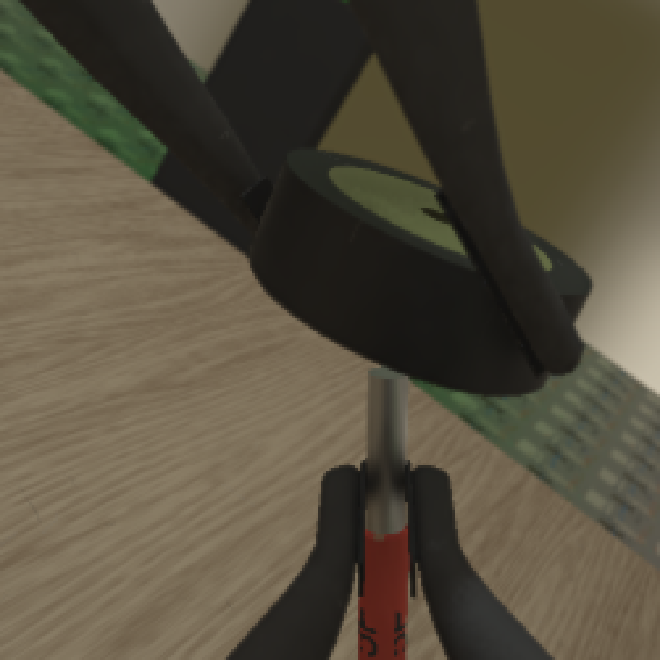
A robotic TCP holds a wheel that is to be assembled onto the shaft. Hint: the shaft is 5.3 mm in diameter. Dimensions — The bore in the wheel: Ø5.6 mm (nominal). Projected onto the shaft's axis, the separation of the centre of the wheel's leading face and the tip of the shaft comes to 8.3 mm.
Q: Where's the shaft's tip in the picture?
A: (388, 372)

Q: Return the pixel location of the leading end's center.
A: (397, 316)

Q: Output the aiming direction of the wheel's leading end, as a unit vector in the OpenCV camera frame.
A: [-0.38, 0.88, 0.27]

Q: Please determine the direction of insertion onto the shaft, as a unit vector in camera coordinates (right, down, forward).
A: [-0.02, 0.98, 0.20]

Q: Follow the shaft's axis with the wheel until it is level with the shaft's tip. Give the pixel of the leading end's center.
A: (395, 380)

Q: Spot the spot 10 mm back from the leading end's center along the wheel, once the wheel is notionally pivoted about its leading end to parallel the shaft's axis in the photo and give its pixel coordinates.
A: (399, 237)

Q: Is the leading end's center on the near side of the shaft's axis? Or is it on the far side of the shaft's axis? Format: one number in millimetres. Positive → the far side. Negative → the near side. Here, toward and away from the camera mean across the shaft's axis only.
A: -3.5

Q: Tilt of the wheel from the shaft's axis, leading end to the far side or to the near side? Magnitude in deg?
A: Far side, 5.2°

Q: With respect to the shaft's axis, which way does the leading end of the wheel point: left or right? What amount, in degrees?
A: Left, 21.2°

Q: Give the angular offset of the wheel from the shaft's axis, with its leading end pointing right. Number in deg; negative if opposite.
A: -21.2

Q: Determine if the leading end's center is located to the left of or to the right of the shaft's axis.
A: Right

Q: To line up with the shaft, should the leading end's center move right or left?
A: Left
